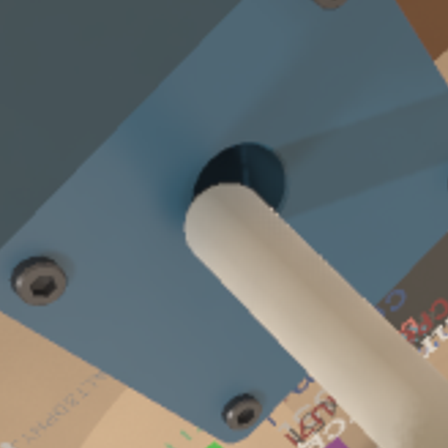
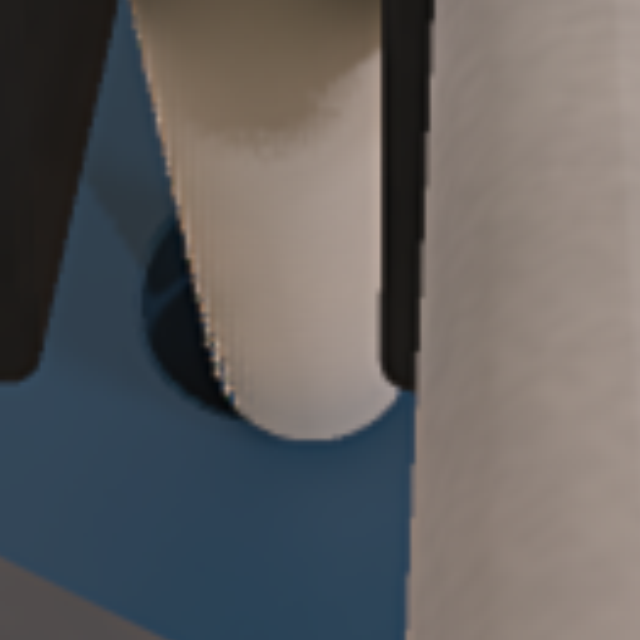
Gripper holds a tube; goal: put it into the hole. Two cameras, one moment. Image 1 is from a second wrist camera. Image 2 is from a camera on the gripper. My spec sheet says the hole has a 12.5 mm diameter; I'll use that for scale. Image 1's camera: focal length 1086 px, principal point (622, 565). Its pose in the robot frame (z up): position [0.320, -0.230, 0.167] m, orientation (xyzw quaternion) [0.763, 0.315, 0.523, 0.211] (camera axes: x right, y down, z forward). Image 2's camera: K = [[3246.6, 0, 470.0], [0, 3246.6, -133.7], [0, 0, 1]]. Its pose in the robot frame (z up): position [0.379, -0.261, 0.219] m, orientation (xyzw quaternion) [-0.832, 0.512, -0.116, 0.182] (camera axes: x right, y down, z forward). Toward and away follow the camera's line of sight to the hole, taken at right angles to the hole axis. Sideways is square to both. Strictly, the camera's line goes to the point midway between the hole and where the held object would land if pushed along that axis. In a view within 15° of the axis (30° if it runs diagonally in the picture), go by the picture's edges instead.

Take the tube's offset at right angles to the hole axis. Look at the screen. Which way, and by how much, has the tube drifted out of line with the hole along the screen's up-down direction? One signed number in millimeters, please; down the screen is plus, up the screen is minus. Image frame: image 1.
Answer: +4.1 mm
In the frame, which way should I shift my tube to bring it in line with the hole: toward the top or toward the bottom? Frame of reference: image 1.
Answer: top
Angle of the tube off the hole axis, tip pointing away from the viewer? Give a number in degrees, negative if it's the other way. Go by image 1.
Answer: 0
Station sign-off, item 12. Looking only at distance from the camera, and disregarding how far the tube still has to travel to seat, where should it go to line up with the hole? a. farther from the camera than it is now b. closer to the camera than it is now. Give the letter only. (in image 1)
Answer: a
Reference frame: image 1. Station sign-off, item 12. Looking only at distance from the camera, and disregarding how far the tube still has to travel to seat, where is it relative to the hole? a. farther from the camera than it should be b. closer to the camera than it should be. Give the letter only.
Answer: b
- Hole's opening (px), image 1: (242, 193)
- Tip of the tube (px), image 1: (221, 219)
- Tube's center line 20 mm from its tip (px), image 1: (314, 313)
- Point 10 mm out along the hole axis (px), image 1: (287, 237)
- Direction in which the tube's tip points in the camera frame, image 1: [-0.67, -0.65, 0.36]
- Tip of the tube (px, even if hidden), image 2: (313, 346)
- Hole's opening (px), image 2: (261, 296)
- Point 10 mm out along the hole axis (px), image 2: (250, 234)
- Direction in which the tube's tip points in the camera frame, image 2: [-0.01, 0.42, 0.91]
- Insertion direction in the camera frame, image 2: [-0.01, 0.42, 0.91]
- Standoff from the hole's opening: 2.4 mm
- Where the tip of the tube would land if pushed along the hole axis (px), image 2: (315, 359)
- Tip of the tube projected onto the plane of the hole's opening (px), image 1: (210, 208)
